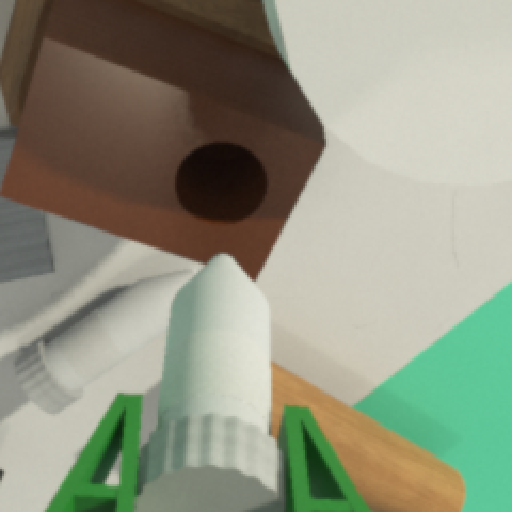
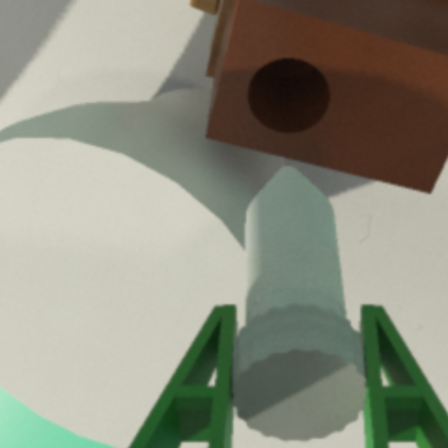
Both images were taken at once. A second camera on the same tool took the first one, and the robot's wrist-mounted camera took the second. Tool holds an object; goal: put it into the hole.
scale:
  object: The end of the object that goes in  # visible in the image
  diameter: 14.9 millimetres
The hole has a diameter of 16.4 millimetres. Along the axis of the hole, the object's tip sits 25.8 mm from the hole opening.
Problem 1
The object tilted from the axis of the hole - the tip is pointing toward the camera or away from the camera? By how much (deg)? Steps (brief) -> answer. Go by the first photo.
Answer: Tip at (222, 264)
50 mm back along its center line: (209, 497)
If it were straight, that would be at (225, 498)
The difference has a component of 1.0 px toward the camera
At about 5.55 px/mm, that's 1.0 / 5.55 = 0.2 mm
Its tail end leans asin(0.2 / 50) = 0° that way
Answer: 0°
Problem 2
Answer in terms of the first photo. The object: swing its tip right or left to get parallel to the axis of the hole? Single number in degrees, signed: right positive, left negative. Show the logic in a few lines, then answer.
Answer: Tip at (222, 264)
50 mm back along its center line: (209, 497)
If it were straight, that would be at (225, 498)
The difference has a component of 15.8 px left
At about 8.19 px/mm, that's 15.8 / 8.19 = 1.9 mm
Its tail end leans asin(1.9 / 50) = 2° that way, so its tip points right
Answer: -2
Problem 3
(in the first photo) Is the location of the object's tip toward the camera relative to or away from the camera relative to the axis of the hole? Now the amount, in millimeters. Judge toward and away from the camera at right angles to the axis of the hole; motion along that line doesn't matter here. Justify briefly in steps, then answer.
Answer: The first photo: tip at (222, 264), hole at (221, 184)
The second photo: tip at (288, 174), hole at (288, 96)
Let g be the gap along the axis, d the offset away from the first photo's camera, and s the offset to the right in the first photo
s ≈ 0.1 mm
In the first photo it looks 12.0 mm out along the axis: 0.5 g + 0.87 d = 12.0
In the second photo it looks 13.3 mm out along the axis: 0.48 g - 0.87 d + 0.12 s = 13.3
Solving: g = 25.8 mm, d = -1.0 mm
Answer: Toward, 1.0 mm
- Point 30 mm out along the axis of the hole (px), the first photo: (222, 284)
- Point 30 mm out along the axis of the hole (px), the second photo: (287, 183)
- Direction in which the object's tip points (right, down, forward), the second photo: [-0.04, -0.71, 0.71]
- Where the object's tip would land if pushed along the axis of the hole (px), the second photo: (289, 101)
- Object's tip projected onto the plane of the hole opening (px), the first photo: (221, 179)
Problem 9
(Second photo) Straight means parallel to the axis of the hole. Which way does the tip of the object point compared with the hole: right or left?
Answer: Left
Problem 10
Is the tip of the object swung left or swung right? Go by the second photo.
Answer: It's swung left.
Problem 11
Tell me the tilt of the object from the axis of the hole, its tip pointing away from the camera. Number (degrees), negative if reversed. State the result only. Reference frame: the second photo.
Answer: 0
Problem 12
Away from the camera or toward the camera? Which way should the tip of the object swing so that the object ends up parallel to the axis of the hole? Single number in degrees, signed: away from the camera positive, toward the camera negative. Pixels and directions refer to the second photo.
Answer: 0
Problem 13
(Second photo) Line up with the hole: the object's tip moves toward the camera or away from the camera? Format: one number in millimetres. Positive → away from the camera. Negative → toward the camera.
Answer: -1.0
